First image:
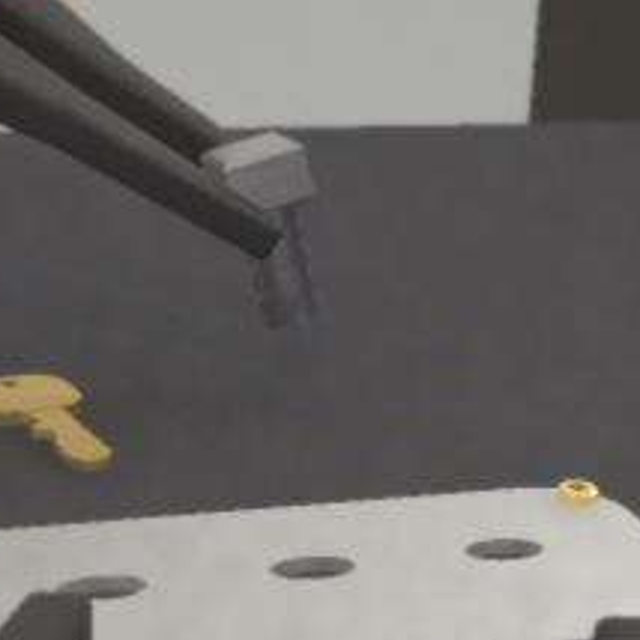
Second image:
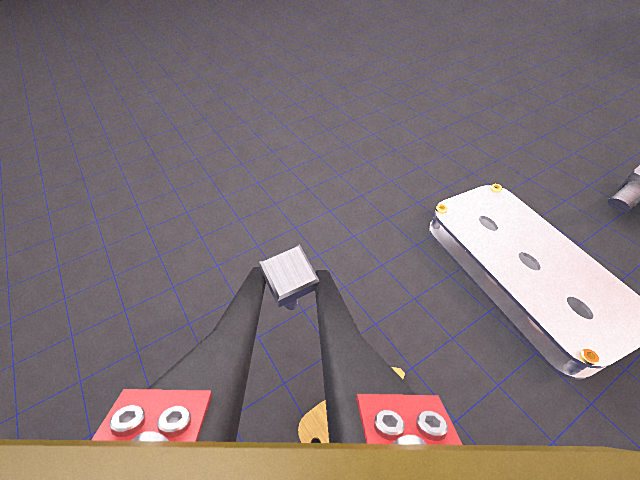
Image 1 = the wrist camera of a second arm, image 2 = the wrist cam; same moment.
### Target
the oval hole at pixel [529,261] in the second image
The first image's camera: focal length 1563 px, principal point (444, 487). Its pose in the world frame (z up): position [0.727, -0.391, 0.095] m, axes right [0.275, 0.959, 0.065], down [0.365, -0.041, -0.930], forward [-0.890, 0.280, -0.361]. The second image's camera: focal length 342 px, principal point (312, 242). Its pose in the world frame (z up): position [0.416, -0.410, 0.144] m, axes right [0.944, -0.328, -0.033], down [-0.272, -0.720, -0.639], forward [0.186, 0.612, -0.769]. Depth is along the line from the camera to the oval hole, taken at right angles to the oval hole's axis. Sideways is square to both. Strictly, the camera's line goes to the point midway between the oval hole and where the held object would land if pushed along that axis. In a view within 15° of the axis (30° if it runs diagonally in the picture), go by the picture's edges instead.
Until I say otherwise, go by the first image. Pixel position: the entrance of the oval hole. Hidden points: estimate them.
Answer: (312, 567)

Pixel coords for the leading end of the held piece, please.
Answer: (293, 320)

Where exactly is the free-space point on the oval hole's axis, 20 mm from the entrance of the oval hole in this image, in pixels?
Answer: (318, 425)

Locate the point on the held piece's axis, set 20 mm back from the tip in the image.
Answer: (269, 225)

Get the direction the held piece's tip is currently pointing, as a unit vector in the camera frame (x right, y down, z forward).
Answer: [0.19, 0.88, 0.44]

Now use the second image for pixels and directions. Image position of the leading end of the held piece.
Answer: (288, 298)

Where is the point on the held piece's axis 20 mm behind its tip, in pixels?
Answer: (288, 284)

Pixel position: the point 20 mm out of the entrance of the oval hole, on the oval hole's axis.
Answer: (550, 233)

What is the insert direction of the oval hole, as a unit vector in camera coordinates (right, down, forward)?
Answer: [0.03, 0.64, 0.77]

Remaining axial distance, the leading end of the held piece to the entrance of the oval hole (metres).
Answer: 0.0019 m

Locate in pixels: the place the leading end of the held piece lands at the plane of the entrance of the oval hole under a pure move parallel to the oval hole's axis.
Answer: (288, 300)

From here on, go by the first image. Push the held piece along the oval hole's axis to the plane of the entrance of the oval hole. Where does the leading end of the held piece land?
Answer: (293, 329)

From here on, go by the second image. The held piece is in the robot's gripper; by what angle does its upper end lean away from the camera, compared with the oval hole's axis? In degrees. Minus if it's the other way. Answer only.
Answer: -11

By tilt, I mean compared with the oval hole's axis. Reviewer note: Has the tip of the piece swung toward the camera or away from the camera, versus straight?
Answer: The tip has swung 11° away from the camera.

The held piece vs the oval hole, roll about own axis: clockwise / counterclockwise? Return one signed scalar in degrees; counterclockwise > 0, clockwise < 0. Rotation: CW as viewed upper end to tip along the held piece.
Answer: 3

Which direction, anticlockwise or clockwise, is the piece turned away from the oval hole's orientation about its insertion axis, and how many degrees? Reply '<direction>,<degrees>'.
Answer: anticlockwise,3

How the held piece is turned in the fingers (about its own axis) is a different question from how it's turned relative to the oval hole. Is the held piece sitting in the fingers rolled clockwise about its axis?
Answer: no

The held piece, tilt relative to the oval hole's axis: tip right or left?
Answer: left

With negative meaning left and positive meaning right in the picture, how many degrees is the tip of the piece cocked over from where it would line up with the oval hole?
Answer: -12°

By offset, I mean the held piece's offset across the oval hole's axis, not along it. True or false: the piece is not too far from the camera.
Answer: True

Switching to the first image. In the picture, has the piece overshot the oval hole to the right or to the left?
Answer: It has overshot to the left.

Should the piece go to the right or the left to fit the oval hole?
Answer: It should go to the right.
